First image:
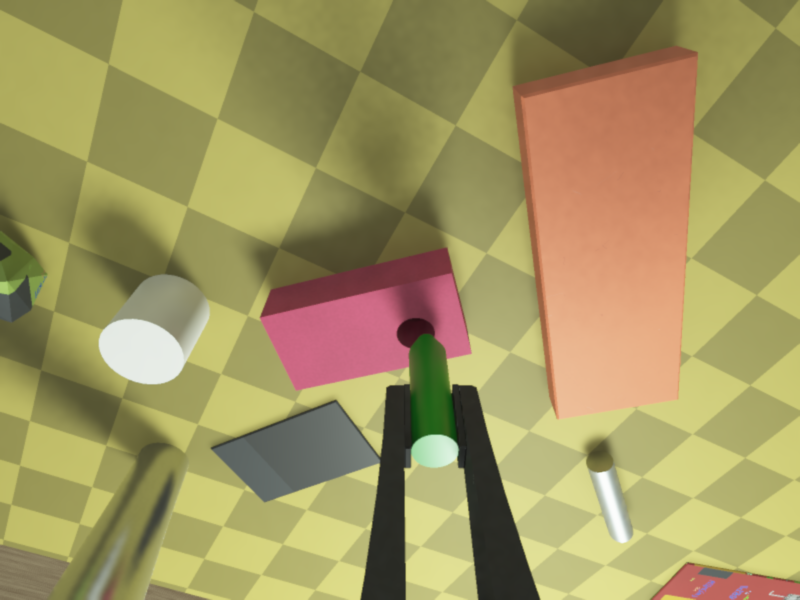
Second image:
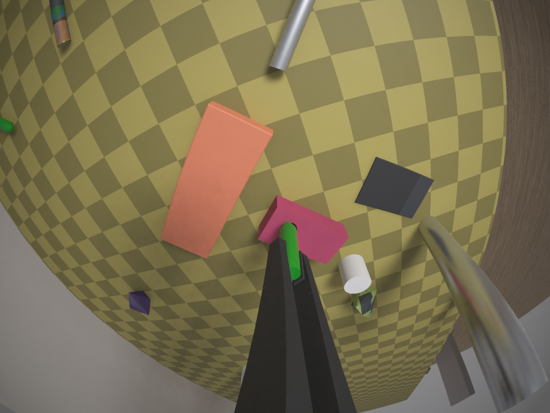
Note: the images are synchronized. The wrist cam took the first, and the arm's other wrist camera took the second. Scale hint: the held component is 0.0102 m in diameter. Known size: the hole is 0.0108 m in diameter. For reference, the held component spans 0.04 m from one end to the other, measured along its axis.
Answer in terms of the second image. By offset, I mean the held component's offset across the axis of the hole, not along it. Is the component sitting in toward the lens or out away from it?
in

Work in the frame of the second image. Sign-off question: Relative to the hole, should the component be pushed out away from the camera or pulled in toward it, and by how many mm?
Out away from the camera, 3.8 mm

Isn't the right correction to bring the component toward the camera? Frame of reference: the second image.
No
